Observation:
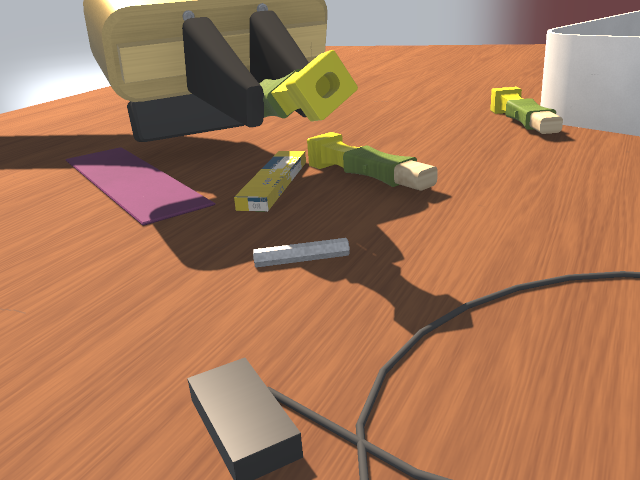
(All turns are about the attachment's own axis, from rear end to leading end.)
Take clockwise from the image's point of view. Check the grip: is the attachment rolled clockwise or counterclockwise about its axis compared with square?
counterclockwise
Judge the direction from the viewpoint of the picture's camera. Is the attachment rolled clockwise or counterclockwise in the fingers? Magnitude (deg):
28° counterclockwise
